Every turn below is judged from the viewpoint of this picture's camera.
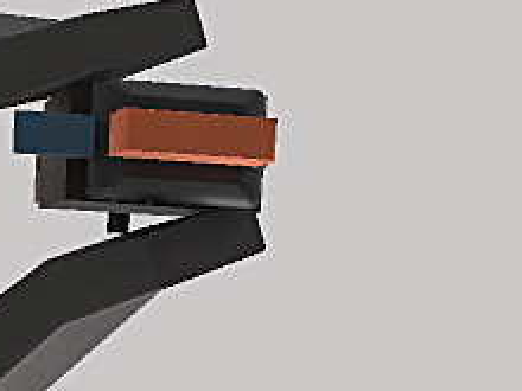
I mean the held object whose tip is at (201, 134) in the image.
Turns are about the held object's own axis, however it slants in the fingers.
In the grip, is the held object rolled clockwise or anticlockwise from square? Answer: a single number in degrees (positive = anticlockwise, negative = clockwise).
-20
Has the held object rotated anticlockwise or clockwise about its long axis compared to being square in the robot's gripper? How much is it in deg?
clockwise, 20°
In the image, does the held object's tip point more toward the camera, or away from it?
toward
